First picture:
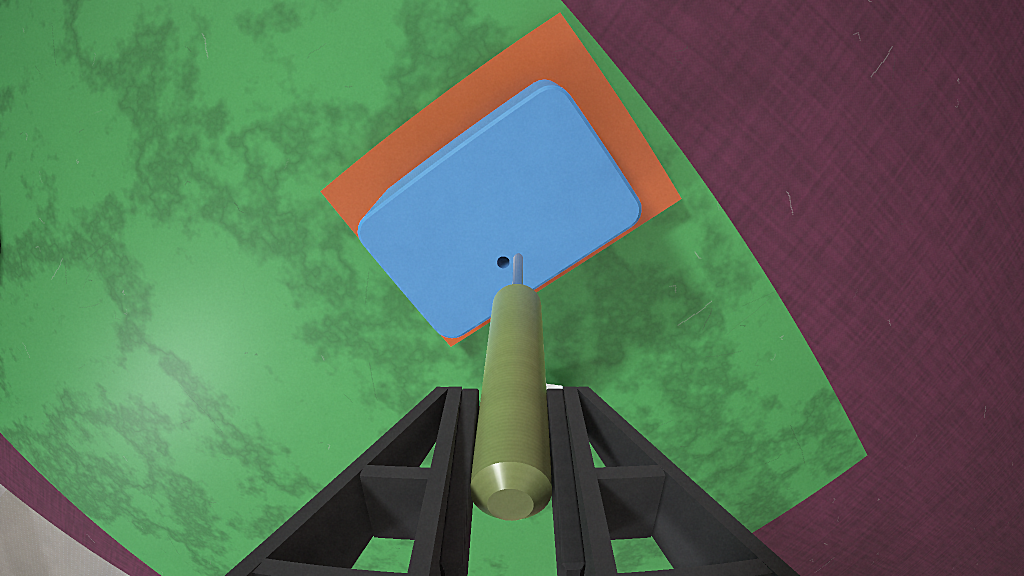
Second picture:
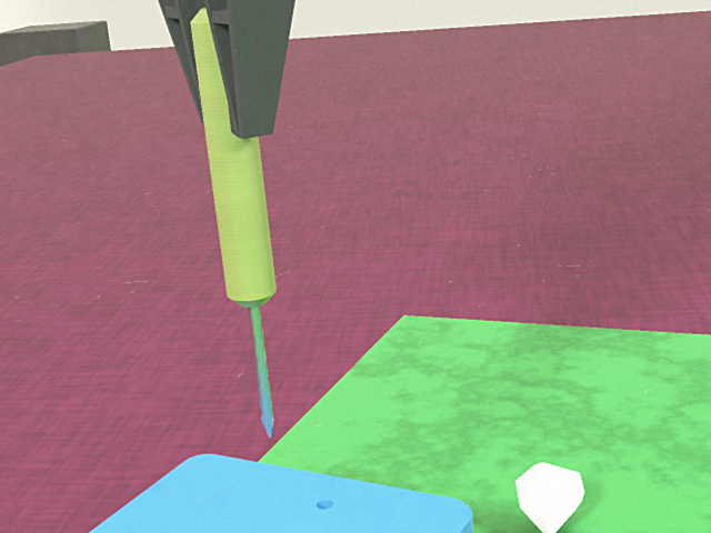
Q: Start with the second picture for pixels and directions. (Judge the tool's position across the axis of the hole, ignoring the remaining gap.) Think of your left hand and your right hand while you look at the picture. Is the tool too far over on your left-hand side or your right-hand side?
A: It's too far over on the left-hand side.

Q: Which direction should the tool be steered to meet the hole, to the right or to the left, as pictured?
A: It should be steered to the right.

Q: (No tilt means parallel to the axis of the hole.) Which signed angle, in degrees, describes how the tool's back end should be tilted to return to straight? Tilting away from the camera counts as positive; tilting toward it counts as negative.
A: +2°
